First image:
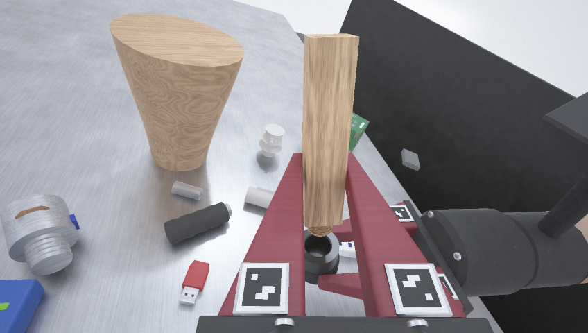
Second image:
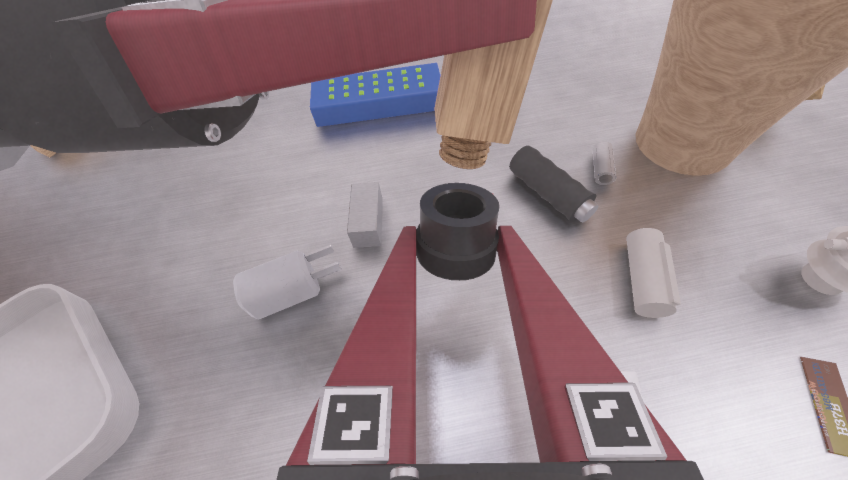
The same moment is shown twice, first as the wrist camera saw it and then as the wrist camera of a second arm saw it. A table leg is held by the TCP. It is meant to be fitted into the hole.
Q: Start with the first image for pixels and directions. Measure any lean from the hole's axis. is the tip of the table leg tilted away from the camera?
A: no

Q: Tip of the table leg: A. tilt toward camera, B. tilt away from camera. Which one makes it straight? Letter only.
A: B

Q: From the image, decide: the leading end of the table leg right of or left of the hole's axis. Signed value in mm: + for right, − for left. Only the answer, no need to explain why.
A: 0.2

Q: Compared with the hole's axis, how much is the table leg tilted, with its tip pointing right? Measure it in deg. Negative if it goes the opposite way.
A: 1

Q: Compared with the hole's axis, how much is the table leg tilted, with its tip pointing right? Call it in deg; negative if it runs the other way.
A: 1

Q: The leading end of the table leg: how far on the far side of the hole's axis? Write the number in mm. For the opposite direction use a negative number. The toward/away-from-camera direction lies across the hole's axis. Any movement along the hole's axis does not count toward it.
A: -0.1
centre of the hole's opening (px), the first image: (317, 244)
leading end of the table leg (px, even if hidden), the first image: (319, 227)
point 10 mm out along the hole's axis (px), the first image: (318, 235)
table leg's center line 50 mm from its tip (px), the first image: (323, 156)
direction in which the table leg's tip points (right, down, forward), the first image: [0.01, 0.86, 0.51]
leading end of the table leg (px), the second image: (462, 157)
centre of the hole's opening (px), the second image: (459, 203)
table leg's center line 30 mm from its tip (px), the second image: (485, 59)
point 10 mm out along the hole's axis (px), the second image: (461, 178)
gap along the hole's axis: 17.6 mm
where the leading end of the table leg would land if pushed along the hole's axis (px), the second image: (458, 203)
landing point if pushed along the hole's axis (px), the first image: (318, 244)
